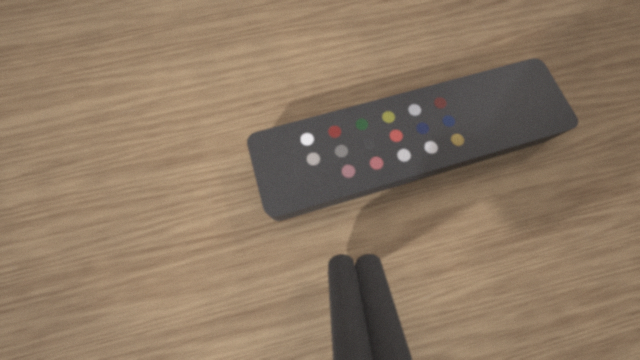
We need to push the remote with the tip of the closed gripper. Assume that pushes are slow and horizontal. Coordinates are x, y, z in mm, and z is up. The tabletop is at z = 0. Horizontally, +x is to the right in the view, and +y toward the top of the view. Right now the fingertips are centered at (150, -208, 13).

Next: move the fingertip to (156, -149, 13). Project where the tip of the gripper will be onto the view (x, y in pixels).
(361, 158)

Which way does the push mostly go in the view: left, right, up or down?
up

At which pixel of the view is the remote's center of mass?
(410, 137)

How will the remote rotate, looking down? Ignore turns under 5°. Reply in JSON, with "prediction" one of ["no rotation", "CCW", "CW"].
{"prediction": "CW"}

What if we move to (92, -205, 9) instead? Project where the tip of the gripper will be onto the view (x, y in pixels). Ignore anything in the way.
(242, 260)

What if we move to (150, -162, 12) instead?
(350, 179)
